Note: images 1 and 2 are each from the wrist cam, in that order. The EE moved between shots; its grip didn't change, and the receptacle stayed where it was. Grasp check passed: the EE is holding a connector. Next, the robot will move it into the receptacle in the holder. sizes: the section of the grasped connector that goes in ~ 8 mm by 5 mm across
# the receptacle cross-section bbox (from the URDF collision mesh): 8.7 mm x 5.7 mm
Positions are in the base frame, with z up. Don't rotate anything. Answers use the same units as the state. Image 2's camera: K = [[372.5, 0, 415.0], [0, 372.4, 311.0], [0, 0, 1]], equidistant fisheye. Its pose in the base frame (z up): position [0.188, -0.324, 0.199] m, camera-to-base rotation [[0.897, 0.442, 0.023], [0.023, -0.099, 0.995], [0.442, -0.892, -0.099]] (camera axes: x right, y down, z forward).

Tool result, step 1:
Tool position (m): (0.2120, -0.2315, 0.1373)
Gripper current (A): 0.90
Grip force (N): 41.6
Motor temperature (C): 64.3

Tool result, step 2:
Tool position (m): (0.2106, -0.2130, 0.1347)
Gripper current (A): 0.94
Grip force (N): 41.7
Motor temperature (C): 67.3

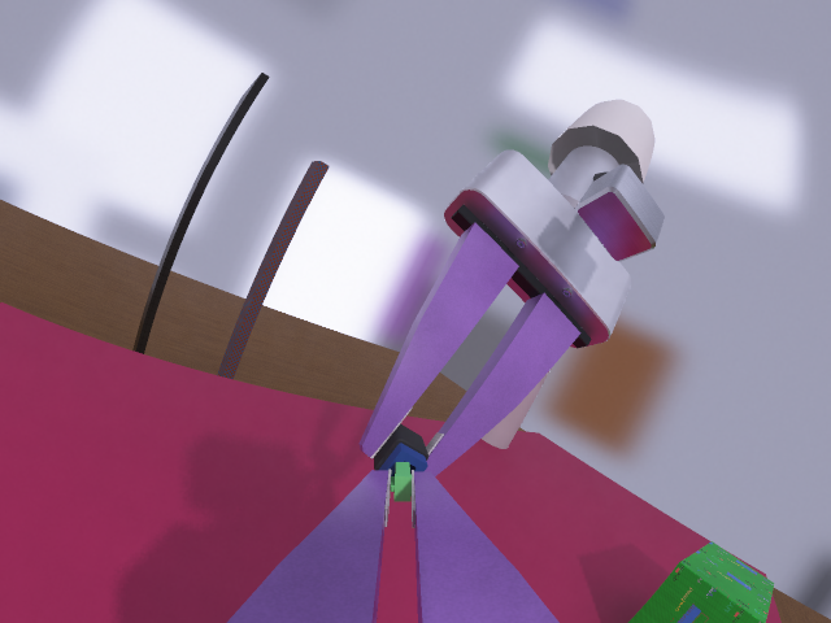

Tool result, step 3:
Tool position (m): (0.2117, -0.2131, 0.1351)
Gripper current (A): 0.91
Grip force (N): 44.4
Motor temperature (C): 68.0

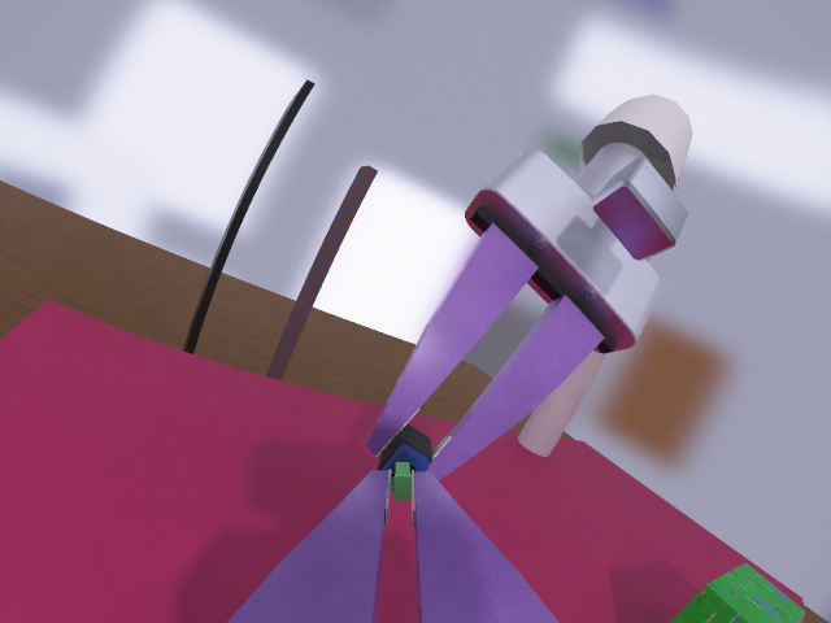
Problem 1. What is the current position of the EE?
(0.2117, -0.2131, 0.1351)
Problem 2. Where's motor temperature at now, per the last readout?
68.0 C
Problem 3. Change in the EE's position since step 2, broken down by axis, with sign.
(0.0011, -0.0001, 0.0004)
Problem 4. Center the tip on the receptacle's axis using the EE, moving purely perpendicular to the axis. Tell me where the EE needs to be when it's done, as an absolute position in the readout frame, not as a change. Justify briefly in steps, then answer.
Now at (0.2117, -0.2131, 0.1351)
Move by (0.0010, 0.0000, -0.0009)
x: 0.2117 + 0.0010 = 0.2127
y: -0.2131 + 0.0000 = -0.2131
z: 0.1351 - 0.0009 = 0.1342
Final answer: (0.2127, -0.2131, 0.1342)
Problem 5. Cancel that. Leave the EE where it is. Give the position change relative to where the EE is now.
(0.0000, 0.0000, 0.0000)
